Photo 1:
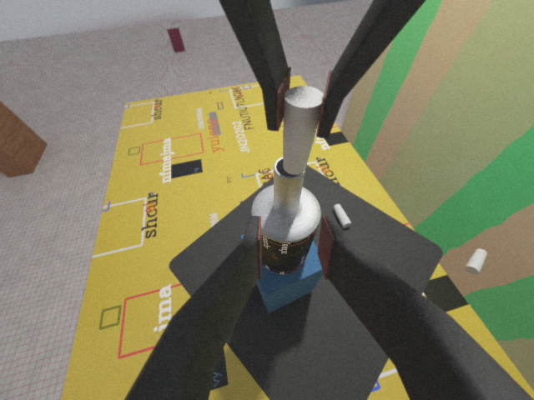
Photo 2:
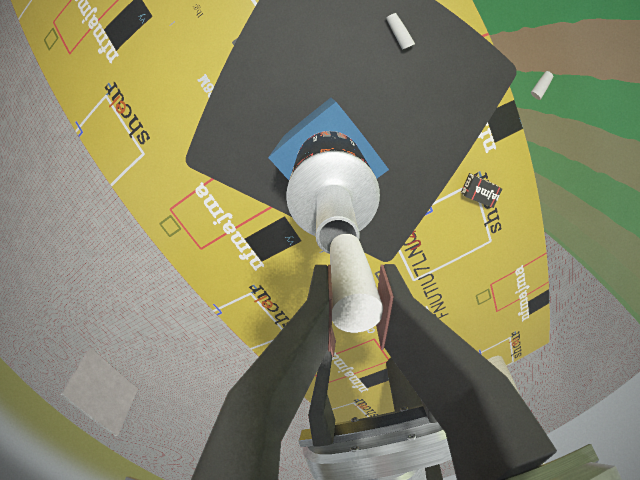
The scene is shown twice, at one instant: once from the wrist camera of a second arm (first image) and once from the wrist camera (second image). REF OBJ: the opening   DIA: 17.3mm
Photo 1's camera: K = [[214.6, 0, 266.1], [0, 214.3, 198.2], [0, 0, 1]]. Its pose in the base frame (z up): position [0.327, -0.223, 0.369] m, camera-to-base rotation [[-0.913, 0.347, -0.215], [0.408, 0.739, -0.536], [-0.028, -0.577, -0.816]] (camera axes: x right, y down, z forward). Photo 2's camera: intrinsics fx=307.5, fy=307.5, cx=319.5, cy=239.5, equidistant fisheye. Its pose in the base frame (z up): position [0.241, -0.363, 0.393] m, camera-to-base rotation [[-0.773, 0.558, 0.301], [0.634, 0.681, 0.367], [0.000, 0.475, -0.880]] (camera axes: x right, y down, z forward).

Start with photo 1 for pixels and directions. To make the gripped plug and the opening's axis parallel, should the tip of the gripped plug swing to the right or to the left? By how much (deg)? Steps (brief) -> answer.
Tip at [294, 166]
30 mm back along its center line: [300, 124]
If it were straight, that would be at [299, 124]
The difference has a component of 1.1 px to the right
At about 2.01 px/mm, that's 1.1 / 2.01 = 0.5 mm
Its rear end leans asin(0.5 / 30) = 1° that way, so its tip points to the left
So: Right, 1 degree

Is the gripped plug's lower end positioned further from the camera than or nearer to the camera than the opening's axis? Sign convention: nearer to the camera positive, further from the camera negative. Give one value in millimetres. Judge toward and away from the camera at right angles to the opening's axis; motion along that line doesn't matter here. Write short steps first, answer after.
Photo 1: tip at [294, 166], opening at [289, 166]
Photo 2: tip at [345, 247], opening at [337, 236]
Let g be the gap along the axis, d the offset away from photo 1's camera, and s the offset to the right in photo 1
s ≈ 3.0 mm
In photo 1 it looks 0.5 mm out along the axis: 0.69 g + 0.72 d - 0.01 s = 0.5
In photo 2 it looks 5.1 mm out along the axis: 0.47 g - 0.88 d = 5.1
Solving: g = 4.4 mm, d = -3.5 mm
So: +3.5
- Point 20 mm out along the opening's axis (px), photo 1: [291, 142]
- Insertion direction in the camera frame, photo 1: [0.03, 0.58, 0.82]
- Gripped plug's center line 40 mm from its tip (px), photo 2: [355, 304]
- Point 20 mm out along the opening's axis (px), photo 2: [340, 259]
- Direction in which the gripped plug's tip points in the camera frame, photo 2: [-0.02, -0.48, 0.88]
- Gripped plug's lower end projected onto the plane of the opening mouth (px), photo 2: [344, 242]
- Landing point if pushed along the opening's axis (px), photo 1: [293, 171]
